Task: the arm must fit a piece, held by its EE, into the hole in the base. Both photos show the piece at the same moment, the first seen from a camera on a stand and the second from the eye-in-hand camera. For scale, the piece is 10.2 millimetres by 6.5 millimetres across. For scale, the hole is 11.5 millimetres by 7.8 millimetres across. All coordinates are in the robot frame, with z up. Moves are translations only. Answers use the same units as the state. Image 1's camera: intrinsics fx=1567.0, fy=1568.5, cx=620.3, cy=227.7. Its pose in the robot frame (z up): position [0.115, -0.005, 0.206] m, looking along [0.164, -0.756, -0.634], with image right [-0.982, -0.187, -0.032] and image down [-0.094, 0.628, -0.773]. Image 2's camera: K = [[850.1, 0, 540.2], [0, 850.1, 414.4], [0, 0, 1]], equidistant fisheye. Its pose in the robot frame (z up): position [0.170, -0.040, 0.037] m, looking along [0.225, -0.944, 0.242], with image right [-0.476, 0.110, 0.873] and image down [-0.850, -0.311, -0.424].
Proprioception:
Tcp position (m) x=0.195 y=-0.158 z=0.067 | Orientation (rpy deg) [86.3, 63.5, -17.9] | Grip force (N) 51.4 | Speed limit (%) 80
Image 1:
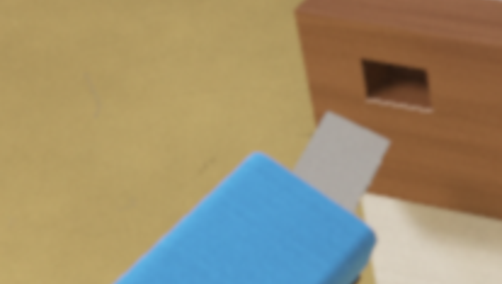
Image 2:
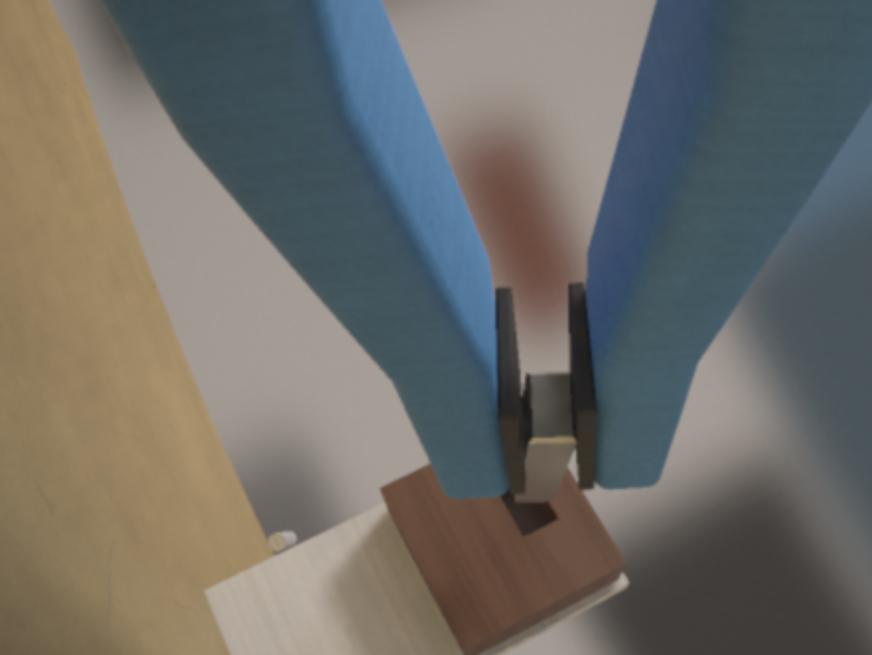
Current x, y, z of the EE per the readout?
x=0.195 y=-0.158 z=0.067
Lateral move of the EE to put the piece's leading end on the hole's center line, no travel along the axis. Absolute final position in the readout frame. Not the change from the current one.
x=0.196 y=-0.158 z=0.066
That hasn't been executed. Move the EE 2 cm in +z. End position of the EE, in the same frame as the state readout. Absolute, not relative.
x=0.195 y=-0.158 z=0.087
